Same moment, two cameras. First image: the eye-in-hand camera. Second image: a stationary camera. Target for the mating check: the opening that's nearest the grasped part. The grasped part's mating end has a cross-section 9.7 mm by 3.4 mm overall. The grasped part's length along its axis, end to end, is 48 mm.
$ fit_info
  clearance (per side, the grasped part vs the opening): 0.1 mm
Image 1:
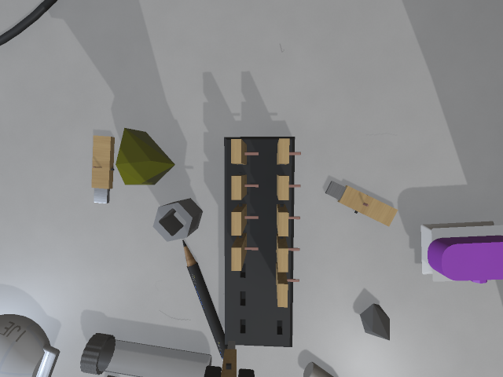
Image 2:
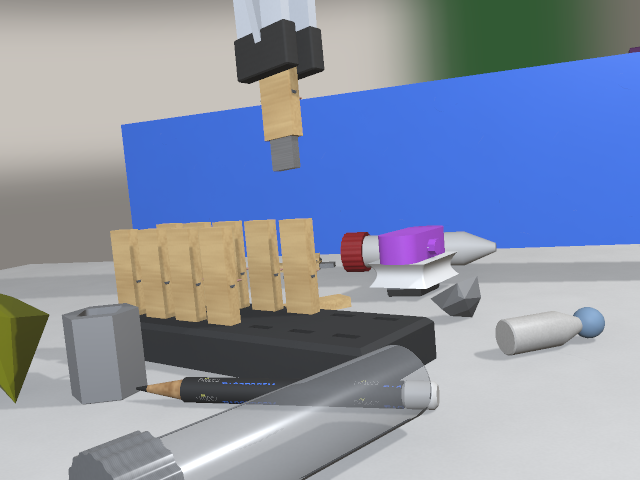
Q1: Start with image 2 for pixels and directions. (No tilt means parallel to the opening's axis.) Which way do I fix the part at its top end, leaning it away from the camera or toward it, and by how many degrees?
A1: Toward the camera, 6°

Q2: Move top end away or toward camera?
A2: toward

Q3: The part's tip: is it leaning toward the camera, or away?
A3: toward
